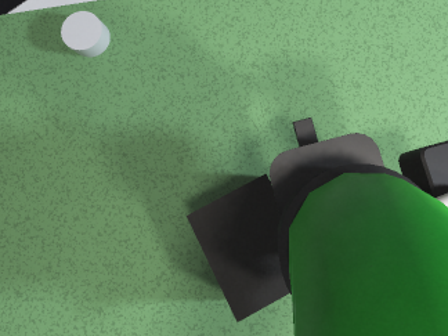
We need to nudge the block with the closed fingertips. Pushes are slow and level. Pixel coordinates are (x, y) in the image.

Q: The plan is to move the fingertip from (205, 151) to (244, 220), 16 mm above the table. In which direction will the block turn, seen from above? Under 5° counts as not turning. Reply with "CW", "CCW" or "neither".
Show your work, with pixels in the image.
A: In the image, it goes mostly down.
The center of mass is at (253, 240).
The push's line passes through the center of mass.
Pushing down, through the center of mass, slides it with almost no turn.
Answer: neither
